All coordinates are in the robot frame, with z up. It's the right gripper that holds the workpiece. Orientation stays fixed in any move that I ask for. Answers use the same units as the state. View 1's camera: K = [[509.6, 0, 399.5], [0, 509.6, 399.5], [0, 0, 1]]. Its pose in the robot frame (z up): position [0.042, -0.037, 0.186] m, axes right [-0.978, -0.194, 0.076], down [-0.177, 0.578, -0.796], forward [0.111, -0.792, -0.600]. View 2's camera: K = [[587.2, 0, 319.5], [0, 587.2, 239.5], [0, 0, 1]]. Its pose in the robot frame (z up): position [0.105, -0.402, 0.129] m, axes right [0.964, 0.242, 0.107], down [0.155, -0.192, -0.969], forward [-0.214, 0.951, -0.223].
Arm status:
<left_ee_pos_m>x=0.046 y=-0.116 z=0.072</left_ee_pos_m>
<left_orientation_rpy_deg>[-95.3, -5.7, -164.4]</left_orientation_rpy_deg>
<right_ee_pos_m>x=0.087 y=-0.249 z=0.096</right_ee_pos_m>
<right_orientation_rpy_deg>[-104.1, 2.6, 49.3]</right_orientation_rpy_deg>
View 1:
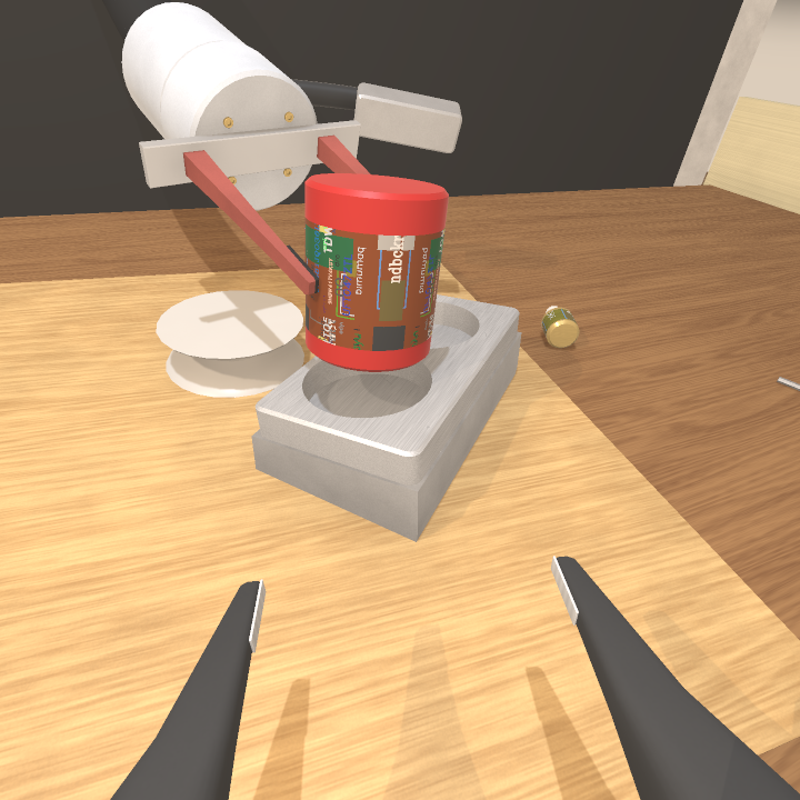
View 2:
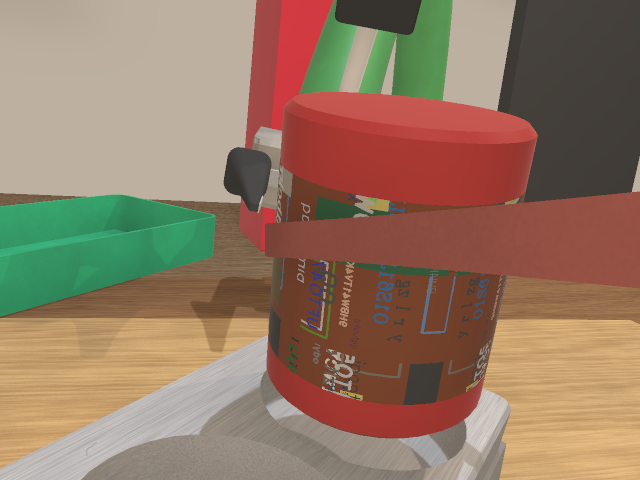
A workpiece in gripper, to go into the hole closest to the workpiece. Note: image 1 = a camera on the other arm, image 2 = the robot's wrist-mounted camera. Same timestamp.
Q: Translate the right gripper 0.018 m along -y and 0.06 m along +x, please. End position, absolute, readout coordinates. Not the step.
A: x=0.147 y=-0.267 z=0.096
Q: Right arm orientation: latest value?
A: [-104.1, 2.6, 49.3]
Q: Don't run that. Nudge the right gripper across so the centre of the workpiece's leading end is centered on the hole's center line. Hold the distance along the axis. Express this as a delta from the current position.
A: x=-0.001 y=0.008 z=0.000
